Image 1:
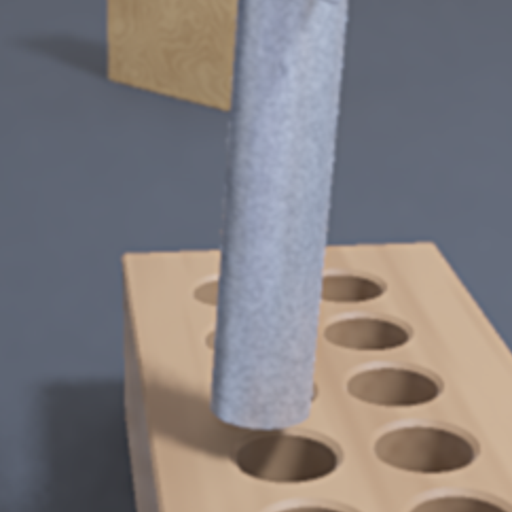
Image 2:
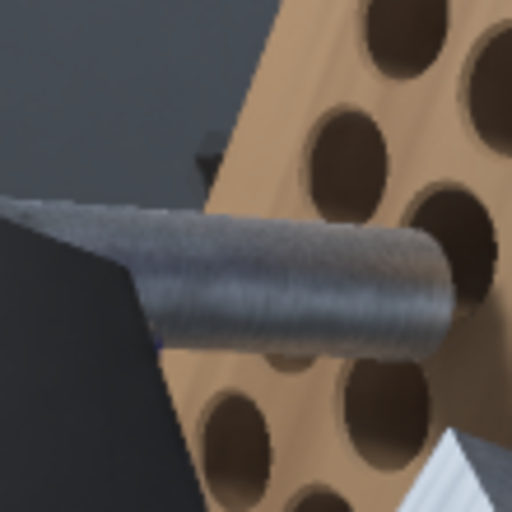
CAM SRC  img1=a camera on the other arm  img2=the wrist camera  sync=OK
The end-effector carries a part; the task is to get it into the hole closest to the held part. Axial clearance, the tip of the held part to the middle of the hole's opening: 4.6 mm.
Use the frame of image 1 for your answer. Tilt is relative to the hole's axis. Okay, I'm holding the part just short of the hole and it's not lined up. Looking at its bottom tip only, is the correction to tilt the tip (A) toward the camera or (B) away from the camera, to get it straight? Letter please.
B
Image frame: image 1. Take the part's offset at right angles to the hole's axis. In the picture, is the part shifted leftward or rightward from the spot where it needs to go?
It's shifted leftward.
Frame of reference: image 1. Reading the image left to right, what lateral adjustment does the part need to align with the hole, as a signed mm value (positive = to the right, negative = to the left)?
+3.4 mm
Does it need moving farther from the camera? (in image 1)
No.
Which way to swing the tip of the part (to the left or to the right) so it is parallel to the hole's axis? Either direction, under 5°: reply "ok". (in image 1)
ok
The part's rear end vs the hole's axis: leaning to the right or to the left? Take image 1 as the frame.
Right
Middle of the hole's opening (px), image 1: (286,454)
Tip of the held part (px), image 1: (259,408)
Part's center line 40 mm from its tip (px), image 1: (285,87)
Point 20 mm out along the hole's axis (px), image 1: (290,304)
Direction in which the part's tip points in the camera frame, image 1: [-0.09, 0.96, 0.28]
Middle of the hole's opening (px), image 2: (443,252)
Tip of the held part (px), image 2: (412,294)
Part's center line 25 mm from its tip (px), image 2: (182,280)
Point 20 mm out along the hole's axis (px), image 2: (279,230)
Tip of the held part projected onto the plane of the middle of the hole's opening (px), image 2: (449,298)
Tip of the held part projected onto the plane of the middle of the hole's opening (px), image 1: (259,441)
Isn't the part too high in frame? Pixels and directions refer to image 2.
No
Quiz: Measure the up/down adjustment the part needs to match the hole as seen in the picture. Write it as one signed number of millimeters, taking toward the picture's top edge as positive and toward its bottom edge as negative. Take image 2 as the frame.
+4.4 mm
